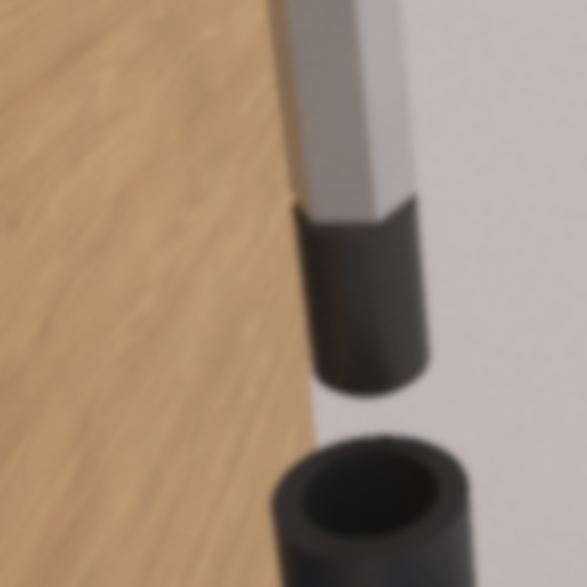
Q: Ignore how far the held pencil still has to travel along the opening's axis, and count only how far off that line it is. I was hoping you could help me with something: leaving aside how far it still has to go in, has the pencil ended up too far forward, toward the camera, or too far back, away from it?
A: back
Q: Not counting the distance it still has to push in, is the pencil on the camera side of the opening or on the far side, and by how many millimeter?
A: On the far side, 9.4 mm.
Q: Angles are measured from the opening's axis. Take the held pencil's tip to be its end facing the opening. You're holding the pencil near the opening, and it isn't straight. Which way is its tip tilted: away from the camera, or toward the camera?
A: away
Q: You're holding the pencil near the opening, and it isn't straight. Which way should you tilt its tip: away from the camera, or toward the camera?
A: toward
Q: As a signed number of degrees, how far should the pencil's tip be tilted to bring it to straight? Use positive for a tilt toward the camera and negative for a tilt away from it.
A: +3°
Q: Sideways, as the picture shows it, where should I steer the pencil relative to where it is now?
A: Further left
